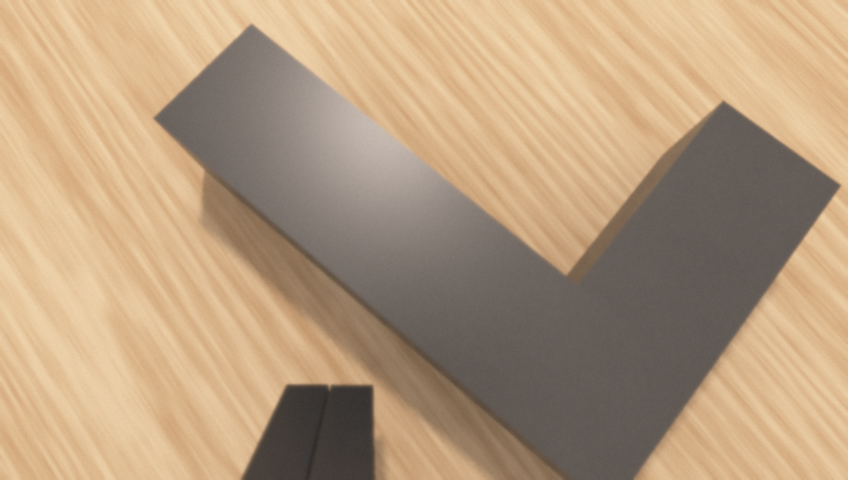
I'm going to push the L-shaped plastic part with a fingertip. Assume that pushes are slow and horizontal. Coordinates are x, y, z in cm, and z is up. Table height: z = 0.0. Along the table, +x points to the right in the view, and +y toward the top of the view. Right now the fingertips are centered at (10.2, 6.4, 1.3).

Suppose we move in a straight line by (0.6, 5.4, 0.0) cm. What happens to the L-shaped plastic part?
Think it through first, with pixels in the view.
The push goes from (332, 435) to (379, 112).
In the view, it goes mostly up.
The center of mass is at (496, 257).
The push's line passes left of the center of mass.
Pushing up, left of the center of mass, turns it clockwise.
Answer: It slides, and turns clockwise by about 35° (seen from above).
